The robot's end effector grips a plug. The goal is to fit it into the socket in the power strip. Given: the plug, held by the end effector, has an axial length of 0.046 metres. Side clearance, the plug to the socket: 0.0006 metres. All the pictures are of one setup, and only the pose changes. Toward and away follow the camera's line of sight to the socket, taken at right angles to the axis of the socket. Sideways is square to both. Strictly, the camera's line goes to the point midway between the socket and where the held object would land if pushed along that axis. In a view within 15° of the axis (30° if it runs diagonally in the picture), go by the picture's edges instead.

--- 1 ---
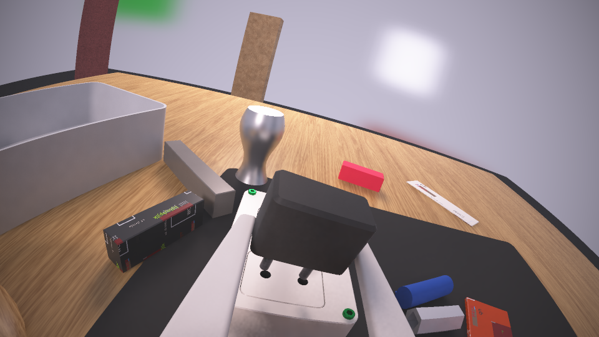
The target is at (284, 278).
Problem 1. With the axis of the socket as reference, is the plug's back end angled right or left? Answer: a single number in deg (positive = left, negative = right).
-9

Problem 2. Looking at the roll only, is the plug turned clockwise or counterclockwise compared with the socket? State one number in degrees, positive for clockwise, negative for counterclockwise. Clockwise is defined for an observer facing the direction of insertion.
-3

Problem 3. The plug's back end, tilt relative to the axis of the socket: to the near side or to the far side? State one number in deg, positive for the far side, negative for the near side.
-5

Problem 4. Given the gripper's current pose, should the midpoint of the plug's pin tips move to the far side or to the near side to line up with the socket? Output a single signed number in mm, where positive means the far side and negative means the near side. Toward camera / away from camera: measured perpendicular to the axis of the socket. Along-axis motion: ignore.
6.1

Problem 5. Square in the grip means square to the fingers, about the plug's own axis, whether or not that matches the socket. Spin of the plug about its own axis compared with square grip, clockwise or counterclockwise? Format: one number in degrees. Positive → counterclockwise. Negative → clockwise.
3

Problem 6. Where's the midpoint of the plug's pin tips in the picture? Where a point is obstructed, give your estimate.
(283, 272)

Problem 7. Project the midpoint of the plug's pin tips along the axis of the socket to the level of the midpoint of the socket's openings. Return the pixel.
(279, 285)

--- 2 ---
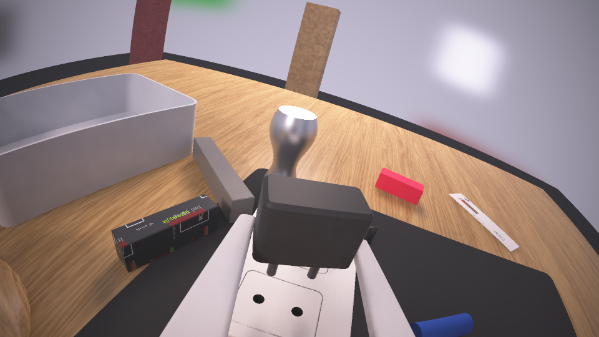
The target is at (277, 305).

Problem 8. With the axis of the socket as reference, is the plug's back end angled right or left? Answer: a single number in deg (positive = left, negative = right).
0

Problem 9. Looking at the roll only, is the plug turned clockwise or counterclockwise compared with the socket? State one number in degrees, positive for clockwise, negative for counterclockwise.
-18

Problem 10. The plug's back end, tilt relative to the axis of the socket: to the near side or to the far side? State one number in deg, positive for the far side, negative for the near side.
0

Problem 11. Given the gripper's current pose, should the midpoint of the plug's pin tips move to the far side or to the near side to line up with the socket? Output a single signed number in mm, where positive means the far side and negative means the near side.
-9.6

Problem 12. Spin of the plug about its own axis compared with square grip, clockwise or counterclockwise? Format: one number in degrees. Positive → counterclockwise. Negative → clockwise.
8

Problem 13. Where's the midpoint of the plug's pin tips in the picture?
(291, 274)

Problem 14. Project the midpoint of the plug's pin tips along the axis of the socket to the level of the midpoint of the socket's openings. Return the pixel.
(285, 291)

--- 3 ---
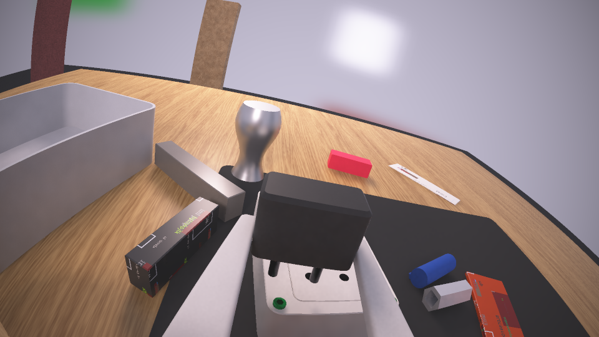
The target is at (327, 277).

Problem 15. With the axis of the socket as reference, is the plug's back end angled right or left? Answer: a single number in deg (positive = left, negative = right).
3

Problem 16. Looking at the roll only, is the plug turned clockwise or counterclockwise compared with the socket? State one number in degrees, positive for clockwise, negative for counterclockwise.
10

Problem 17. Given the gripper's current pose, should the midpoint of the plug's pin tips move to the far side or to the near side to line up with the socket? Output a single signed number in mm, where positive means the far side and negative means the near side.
17.8

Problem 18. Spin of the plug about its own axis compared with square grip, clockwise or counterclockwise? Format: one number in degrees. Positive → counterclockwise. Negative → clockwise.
0

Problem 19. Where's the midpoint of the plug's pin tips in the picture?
(293, 277)

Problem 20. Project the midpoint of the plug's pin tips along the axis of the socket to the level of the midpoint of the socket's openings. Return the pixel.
(289, 288)

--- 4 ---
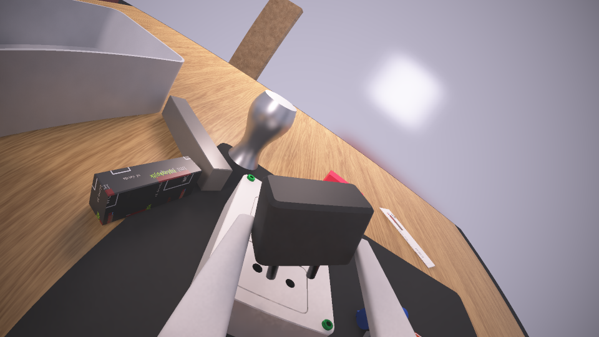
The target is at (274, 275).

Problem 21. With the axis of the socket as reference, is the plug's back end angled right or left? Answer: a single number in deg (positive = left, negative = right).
18

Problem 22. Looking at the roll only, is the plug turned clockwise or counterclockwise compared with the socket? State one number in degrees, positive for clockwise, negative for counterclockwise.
-15

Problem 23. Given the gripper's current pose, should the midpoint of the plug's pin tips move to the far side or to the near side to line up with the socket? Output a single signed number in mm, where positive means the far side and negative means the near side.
6.2

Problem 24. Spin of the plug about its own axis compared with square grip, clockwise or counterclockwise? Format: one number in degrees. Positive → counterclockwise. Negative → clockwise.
16

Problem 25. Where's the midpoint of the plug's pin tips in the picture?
(290, 276)

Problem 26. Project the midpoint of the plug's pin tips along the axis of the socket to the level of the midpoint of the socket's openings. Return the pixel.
(277, 290)

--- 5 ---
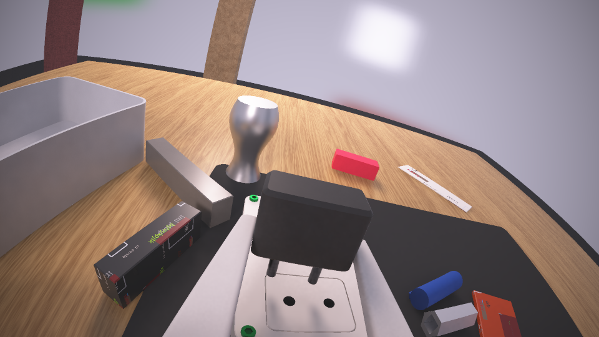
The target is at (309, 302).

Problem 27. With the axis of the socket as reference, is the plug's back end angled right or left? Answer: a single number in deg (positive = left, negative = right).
2

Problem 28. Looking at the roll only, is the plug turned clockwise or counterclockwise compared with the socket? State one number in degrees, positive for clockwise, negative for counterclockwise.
7

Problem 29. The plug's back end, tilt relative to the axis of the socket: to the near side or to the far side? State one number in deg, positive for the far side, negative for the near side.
4

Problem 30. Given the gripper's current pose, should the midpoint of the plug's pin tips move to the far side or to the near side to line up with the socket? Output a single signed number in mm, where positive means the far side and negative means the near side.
-3.3

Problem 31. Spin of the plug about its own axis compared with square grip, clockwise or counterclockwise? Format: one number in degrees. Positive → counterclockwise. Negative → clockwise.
0

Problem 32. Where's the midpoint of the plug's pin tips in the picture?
(291, 278)

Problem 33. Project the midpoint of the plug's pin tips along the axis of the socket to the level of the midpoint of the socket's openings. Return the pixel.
(288, 287)

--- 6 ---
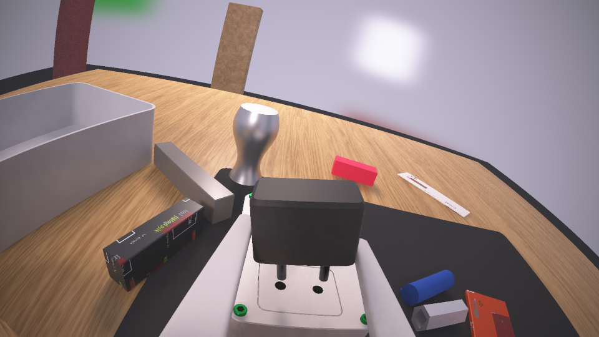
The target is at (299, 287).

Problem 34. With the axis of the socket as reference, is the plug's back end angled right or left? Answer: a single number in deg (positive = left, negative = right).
12

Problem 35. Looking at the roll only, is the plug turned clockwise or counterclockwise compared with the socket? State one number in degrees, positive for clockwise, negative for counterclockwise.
5

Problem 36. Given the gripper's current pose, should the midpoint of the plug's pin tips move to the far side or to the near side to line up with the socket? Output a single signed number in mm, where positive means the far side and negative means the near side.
4.2

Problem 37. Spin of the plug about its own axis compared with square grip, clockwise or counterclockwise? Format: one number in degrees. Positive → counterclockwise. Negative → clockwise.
0

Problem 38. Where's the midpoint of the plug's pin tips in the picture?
(302, 278)

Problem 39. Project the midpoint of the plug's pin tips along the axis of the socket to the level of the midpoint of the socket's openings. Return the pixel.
(296, 293)
